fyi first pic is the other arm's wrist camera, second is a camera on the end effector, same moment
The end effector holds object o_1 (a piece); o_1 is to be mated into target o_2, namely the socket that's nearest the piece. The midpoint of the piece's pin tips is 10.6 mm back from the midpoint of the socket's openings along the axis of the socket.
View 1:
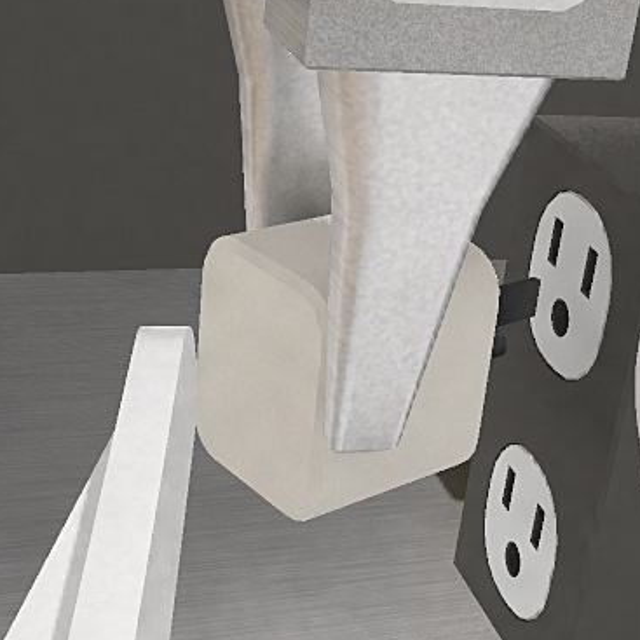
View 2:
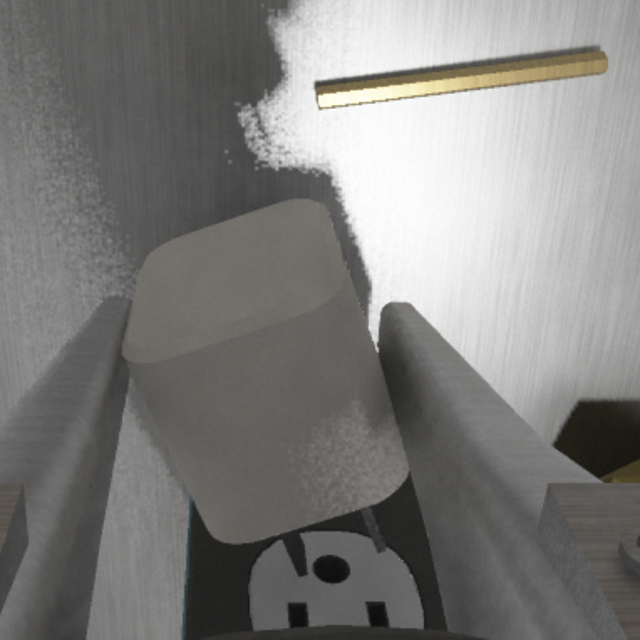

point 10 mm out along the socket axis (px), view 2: [340, 549]
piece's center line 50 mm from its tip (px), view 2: [229, 265]
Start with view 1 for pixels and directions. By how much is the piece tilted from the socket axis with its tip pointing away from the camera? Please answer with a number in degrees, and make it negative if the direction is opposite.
19.4
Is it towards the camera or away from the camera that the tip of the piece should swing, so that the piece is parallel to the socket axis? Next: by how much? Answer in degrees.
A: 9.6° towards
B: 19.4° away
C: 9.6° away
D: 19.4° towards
D
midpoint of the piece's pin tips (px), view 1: [503, 309]
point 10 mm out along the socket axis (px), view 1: [511, 286]
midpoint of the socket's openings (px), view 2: [335, 596]
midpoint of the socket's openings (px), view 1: [566, 285]
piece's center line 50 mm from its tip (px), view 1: [255, 380]
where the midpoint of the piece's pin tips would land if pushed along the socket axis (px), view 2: [332, 576]
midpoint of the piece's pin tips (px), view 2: [337, 528]
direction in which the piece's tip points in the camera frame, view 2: [0.32, 0.86, 0.39]
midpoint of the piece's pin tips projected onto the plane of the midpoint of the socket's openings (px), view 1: [561, 308]
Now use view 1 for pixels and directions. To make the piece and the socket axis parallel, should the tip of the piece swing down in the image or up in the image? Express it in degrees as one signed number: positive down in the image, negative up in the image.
10.3
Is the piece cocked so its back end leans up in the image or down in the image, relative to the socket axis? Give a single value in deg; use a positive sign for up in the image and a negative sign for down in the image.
-10.3
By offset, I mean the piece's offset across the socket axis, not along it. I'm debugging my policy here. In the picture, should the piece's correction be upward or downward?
Upward
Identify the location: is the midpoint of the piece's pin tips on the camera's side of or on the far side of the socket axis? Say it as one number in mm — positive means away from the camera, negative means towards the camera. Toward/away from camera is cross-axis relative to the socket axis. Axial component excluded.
1.7
